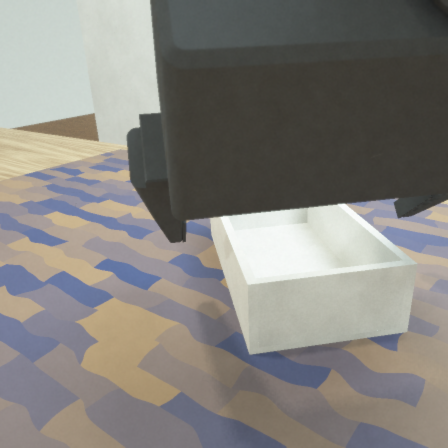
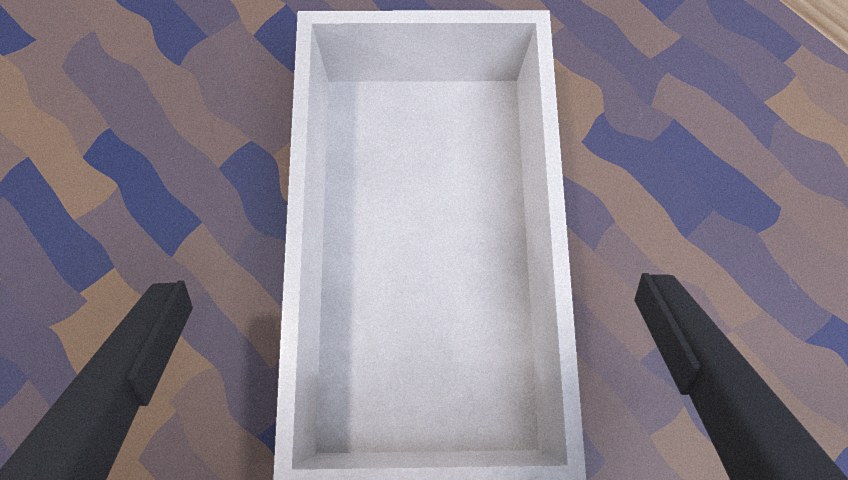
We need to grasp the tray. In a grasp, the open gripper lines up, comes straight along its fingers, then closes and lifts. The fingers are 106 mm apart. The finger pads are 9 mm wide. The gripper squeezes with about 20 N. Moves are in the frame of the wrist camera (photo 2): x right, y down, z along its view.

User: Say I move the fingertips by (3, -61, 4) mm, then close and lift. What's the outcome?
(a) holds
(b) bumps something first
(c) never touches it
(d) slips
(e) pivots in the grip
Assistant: c

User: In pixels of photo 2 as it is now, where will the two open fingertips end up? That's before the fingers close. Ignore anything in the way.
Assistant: (208, 41) and (643, 37)
